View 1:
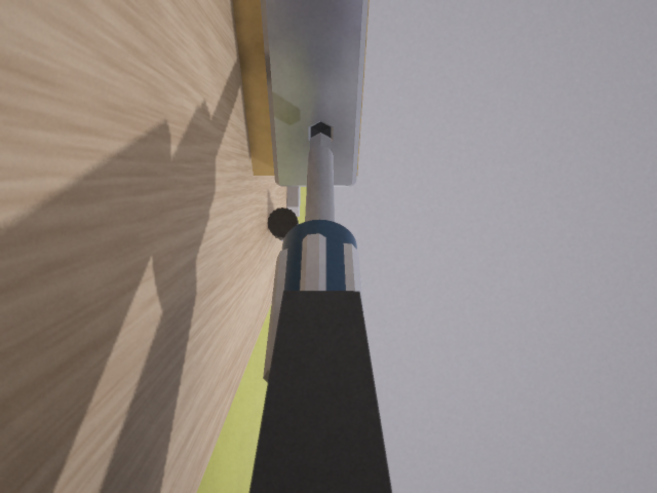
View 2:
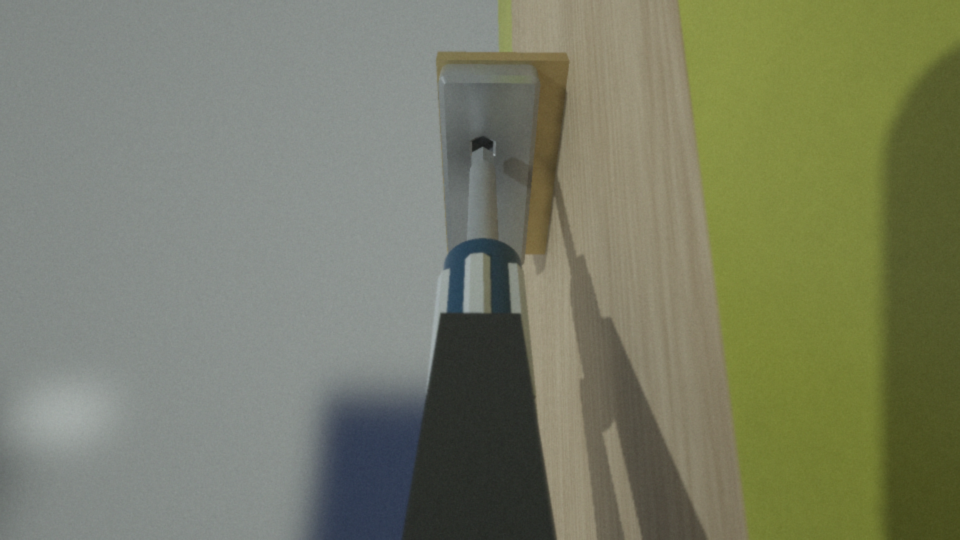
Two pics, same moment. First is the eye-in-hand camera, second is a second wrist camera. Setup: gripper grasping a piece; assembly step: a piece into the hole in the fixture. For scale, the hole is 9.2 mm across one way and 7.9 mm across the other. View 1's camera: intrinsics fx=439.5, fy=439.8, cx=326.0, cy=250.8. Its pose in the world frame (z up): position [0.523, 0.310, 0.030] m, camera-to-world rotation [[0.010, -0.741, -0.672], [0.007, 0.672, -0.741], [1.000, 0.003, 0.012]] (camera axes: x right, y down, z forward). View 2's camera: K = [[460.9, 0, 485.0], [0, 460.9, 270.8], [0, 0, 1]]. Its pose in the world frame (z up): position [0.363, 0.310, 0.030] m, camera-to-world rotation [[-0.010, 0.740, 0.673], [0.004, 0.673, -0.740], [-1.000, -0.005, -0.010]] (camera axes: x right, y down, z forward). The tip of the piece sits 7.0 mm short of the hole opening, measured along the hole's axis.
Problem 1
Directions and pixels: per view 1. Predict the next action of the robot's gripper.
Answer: It's lined up and straight, so guide it straight in.
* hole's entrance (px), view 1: (320, 133)
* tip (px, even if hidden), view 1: (320, 142)
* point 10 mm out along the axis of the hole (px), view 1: (320, 146)
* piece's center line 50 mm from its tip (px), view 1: (319, 227)
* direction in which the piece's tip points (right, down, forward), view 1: [-0.01, -0.67, 0.74]
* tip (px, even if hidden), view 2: (482, 157)
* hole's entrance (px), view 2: (482, 148)
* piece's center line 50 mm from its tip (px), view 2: (482, 246)
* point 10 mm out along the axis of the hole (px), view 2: (482, 161)
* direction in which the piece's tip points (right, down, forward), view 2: [-0.01, -0.67, 0.74]
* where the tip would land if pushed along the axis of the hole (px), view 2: (482, 148)
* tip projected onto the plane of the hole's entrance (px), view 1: (320, 133)
